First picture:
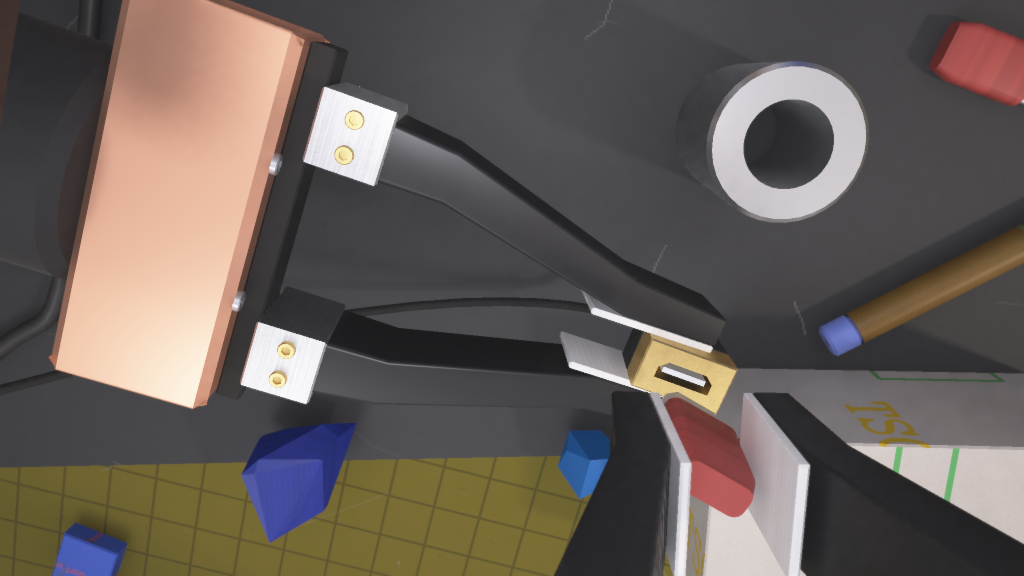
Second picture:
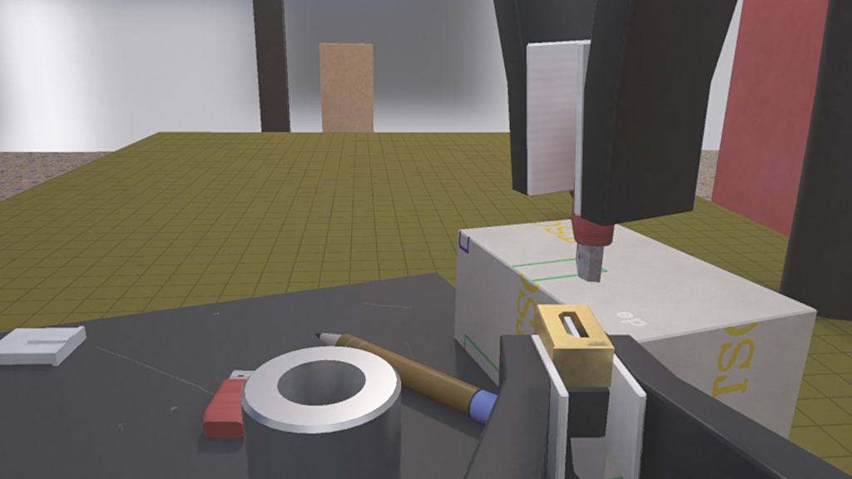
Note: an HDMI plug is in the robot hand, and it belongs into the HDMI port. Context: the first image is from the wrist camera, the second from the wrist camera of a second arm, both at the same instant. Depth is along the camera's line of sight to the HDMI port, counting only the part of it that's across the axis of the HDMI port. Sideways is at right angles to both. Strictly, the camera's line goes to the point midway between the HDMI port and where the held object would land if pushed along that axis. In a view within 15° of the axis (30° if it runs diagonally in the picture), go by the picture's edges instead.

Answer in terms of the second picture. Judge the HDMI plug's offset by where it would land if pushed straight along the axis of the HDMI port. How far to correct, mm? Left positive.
2 mm
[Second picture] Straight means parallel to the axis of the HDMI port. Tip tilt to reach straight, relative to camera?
4° toward the camera.
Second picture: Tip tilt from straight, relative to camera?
4° away from the camera.
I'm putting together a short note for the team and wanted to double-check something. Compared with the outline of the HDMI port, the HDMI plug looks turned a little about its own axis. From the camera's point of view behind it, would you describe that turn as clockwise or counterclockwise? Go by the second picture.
Clockwise
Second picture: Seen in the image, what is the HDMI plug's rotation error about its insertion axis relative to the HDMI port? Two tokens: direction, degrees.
clockwise 9
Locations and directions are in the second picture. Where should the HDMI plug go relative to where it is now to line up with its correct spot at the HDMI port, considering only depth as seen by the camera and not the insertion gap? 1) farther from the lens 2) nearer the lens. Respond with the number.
2
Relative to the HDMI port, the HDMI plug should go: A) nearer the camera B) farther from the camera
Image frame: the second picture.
A
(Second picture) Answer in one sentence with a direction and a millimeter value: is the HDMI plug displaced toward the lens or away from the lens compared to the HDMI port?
It is displaced 1 mm away from the lens.
